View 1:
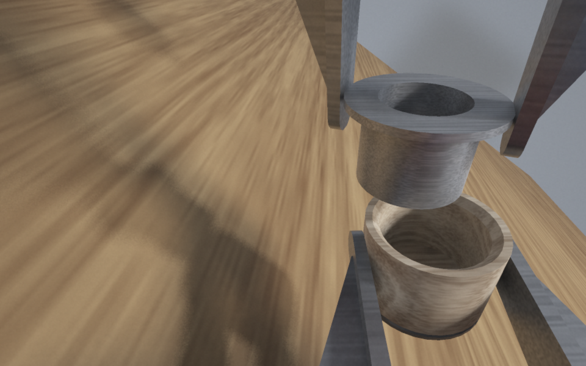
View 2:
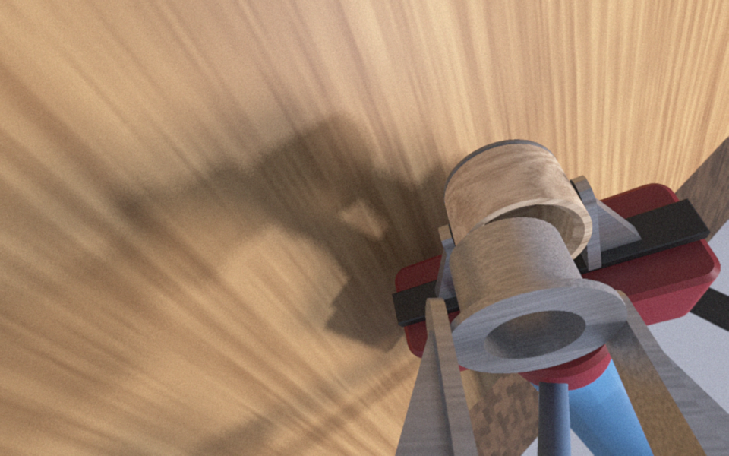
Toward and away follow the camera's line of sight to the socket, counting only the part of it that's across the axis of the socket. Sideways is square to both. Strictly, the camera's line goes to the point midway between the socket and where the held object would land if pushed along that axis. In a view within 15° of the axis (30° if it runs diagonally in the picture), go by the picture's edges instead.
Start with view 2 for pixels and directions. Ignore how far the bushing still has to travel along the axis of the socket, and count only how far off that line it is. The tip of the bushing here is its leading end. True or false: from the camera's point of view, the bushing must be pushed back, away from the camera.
True
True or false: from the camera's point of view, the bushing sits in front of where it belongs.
True
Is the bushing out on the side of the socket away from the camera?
No
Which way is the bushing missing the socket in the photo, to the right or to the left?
It's missing it to the left.
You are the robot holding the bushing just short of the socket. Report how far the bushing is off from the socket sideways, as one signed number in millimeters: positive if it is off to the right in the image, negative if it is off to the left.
-5.5 mm
